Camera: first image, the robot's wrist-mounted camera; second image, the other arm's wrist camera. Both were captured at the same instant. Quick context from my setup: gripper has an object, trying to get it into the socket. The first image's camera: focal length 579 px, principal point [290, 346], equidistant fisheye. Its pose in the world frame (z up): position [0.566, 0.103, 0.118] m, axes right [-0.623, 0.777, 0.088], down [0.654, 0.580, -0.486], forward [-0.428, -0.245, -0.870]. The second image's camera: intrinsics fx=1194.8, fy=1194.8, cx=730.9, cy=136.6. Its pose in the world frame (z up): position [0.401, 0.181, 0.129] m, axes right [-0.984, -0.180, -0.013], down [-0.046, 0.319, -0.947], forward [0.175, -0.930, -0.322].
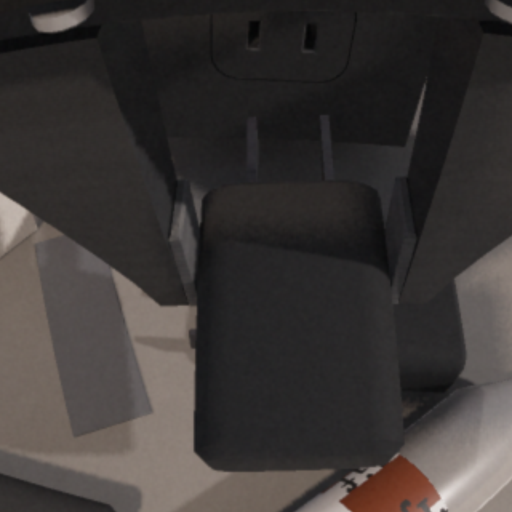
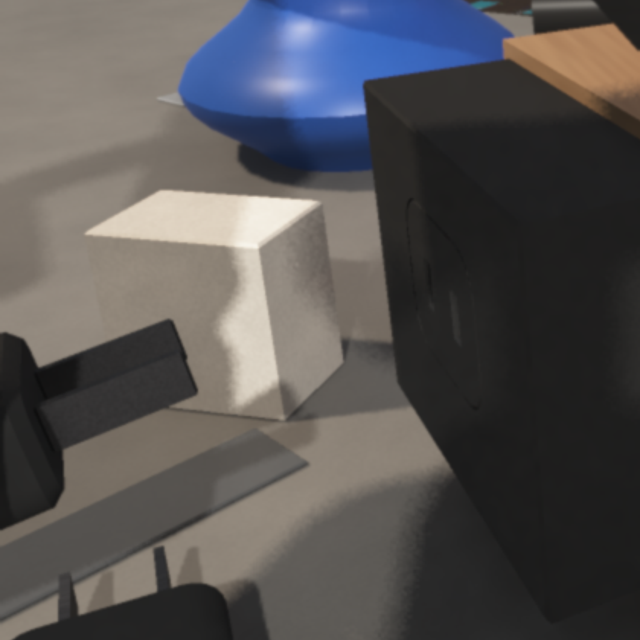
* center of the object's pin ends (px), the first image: [288, 126]
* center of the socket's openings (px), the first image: [282, 36]
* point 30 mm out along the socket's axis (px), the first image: [286, 115]
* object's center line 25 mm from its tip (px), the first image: [292, 245]
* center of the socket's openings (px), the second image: [441, 300]
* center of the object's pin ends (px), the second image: [185, 354]
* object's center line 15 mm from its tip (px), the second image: [63, 402]
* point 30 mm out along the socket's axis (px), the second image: [225, 353]
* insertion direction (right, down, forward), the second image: [0.86, -0.17, 0.48]
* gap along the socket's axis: 0.035 m
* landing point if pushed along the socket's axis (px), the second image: [441, 292]
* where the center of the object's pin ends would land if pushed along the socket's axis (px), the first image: [283, 31]
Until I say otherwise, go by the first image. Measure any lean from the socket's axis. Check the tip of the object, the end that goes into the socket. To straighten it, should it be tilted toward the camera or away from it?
Away from it
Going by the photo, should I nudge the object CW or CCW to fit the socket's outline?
Nudge it 6° CW.
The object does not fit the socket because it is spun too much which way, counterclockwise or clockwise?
counterclockwise
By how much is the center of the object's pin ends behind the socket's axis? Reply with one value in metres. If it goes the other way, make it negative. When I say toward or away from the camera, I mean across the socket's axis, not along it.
-0.001
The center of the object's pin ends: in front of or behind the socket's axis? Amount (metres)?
0.001 m in front
